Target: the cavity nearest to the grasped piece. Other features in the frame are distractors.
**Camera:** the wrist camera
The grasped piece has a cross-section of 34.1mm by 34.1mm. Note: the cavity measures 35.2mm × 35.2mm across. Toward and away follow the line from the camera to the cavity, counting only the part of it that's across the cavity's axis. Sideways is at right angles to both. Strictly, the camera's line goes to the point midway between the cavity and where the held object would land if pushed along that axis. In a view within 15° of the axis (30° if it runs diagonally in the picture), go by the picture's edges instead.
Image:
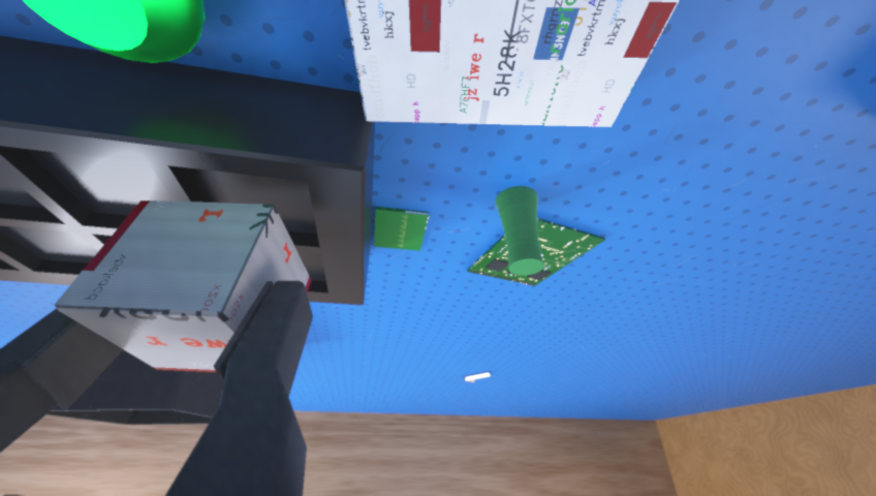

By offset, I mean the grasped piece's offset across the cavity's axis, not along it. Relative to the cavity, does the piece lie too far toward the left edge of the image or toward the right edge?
It lies too far toward the left edge.
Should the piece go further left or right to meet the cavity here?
right
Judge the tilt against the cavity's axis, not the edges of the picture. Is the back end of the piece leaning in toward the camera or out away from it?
toward
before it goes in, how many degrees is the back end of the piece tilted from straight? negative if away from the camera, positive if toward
+5°
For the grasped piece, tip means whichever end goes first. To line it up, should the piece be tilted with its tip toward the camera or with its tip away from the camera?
Tilt it 5° with its tip toward the camera.
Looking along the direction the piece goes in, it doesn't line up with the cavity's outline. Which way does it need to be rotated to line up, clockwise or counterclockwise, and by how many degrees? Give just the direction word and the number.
clockwise 10
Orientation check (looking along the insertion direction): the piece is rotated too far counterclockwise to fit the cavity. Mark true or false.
True
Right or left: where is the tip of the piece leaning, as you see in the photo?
right
